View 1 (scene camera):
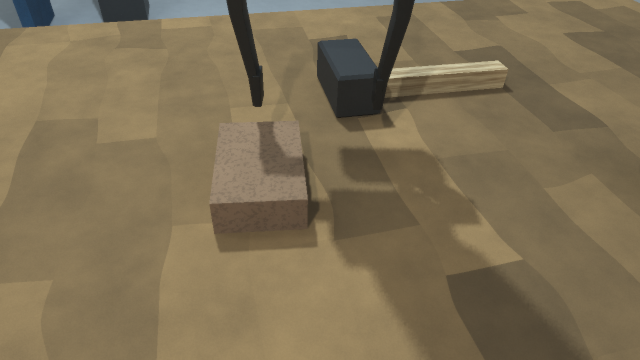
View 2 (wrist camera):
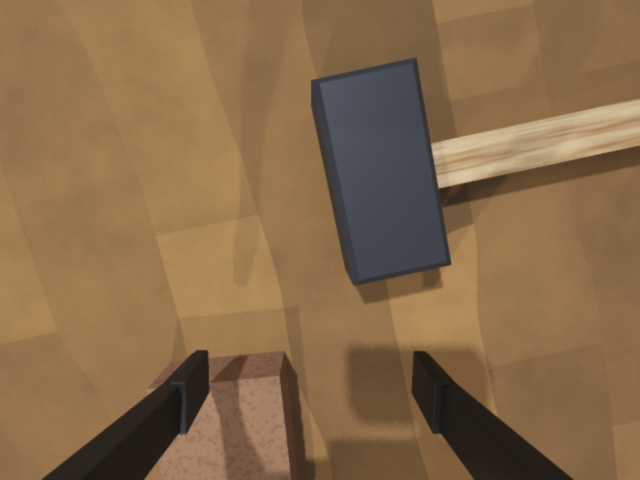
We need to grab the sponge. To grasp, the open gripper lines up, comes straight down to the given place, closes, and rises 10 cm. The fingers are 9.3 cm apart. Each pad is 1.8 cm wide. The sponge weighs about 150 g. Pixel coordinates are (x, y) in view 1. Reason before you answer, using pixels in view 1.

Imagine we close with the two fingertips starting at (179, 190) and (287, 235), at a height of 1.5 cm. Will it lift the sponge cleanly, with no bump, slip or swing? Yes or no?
Way in: clear.
The fingers overlap it by 1.3 cm from their tips.
They meet a corner or a slope.
That's too steep for friction to hold.
Answer: No
